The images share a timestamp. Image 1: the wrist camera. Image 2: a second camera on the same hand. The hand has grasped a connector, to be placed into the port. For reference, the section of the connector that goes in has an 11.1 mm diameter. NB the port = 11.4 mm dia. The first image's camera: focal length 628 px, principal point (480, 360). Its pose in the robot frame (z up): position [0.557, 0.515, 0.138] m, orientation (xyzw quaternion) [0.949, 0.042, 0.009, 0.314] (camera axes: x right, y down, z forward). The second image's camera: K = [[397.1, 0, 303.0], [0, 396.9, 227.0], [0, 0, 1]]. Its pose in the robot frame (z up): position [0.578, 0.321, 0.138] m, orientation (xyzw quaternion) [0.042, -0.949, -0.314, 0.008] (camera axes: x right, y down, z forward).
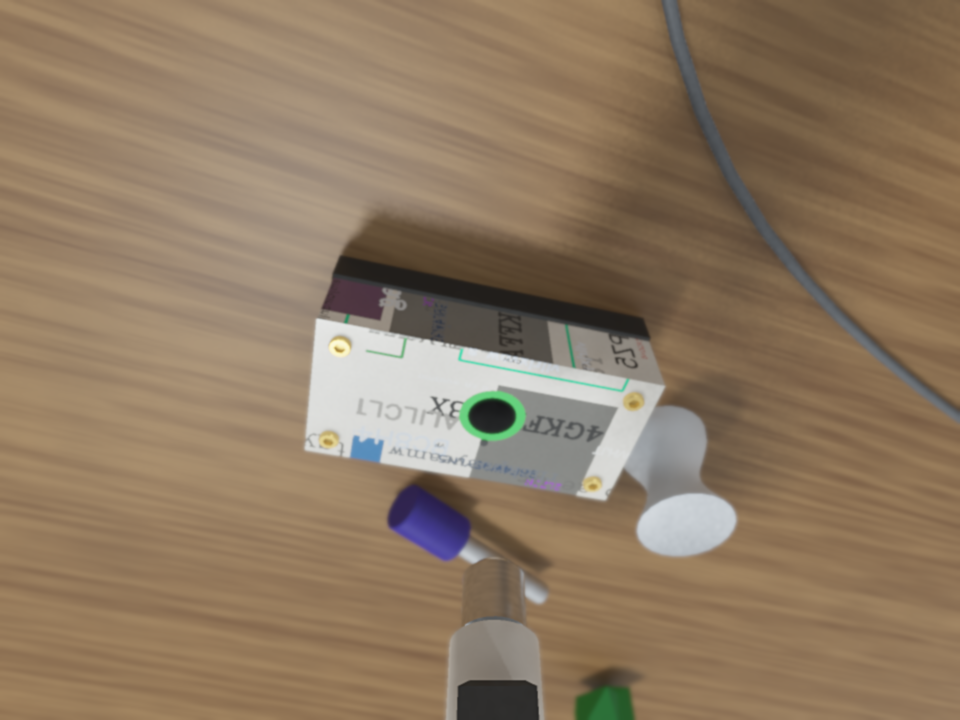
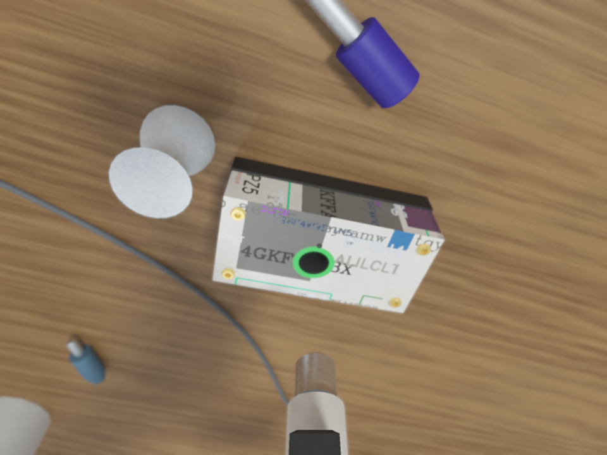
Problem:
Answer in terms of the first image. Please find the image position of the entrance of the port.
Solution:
(492, 416)

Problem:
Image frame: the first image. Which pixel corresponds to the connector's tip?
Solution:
(493, 570)

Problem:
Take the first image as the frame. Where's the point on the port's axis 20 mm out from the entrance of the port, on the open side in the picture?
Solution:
(492, 480)

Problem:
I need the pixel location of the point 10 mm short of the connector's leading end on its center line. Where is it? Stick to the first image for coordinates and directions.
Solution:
(493, 621)

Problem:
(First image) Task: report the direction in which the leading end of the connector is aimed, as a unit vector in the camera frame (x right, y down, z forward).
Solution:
[0.01, -0.60, 0.80]

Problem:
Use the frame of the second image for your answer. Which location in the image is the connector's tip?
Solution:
(315, 360)

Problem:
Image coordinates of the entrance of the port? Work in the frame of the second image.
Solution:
(313, 263)

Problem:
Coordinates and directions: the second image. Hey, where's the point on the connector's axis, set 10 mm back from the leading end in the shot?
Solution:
(315, 392)

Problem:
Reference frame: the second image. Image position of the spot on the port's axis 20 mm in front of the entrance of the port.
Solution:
(314, 303)

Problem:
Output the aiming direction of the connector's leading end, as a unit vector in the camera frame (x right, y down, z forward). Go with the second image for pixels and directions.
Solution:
[0.01, -0.60, 0.80]

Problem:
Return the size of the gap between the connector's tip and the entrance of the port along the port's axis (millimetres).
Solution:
41

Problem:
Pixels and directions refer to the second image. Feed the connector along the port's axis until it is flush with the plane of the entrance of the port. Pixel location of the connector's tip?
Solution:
(313, 263)

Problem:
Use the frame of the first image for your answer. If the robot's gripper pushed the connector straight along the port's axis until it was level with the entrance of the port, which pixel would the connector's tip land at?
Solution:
(491, 416)

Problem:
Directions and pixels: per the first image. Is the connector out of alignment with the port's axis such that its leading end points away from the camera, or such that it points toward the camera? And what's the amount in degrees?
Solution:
0 deg

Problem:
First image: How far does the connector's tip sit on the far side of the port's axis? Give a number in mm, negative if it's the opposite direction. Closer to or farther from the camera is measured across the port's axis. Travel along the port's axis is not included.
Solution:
0

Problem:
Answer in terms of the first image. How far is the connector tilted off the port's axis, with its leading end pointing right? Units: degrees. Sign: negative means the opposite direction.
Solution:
0
